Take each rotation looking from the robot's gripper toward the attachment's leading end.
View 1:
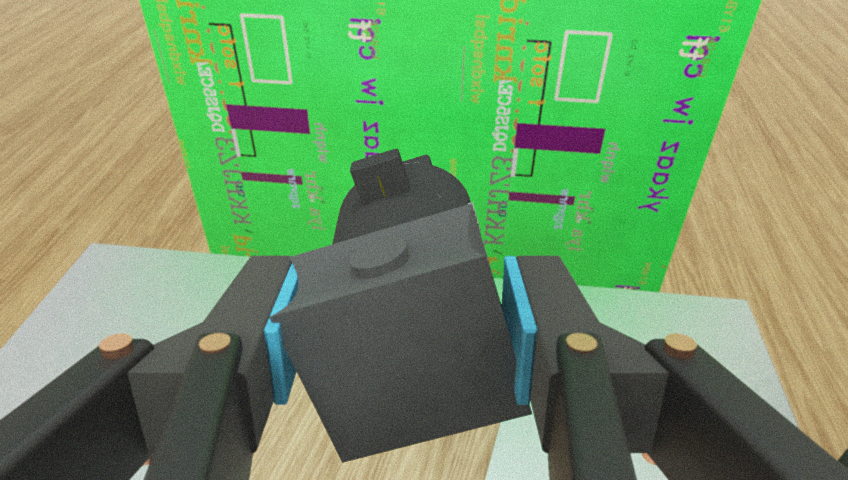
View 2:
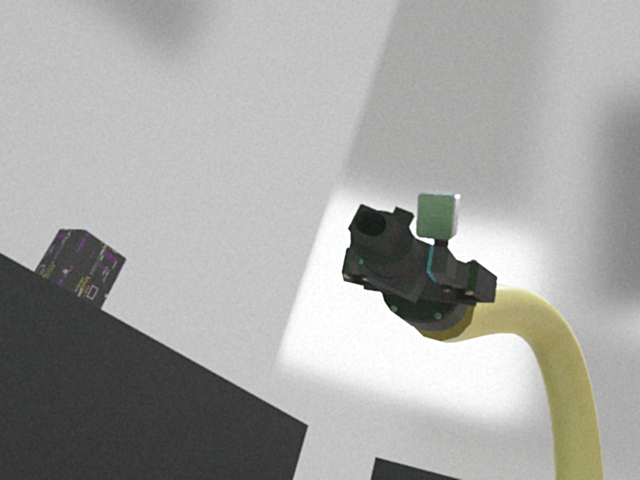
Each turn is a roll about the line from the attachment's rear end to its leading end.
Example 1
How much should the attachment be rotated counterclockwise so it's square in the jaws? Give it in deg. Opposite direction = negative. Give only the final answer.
-17
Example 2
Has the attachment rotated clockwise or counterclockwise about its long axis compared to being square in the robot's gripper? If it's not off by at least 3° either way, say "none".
counterclockwise
